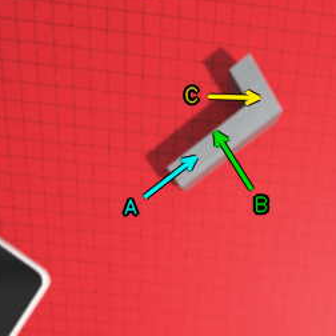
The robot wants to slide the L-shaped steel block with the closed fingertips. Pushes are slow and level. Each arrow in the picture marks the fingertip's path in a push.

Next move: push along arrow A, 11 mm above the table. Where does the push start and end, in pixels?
From (145, 196) to (194, 158)

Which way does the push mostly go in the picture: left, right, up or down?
right

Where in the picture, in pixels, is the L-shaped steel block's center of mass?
(228, 131)

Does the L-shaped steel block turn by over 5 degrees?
No
